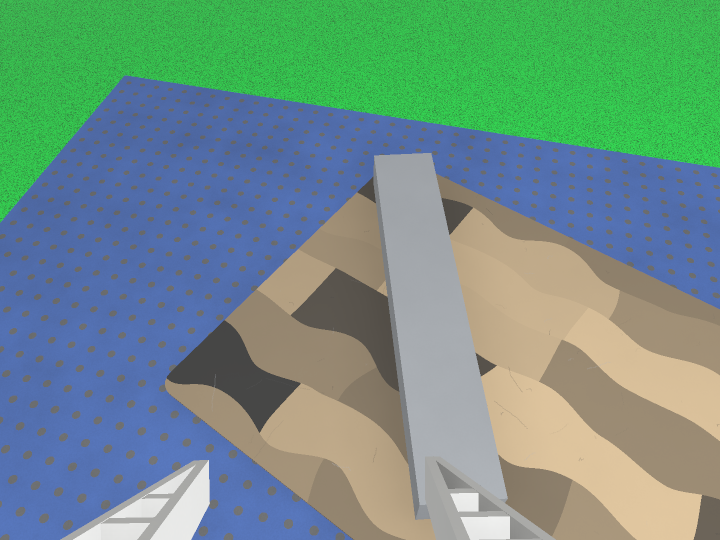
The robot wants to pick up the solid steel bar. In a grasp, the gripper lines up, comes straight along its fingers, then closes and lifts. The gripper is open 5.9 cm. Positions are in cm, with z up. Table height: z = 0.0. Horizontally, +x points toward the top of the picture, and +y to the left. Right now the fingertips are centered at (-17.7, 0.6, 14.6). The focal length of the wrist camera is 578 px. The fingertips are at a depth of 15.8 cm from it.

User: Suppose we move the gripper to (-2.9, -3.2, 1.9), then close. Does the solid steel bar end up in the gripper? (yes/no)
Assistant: no

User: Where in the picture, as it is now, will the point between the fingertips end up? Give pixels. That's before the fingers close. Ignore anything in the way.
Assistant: (401, 299)
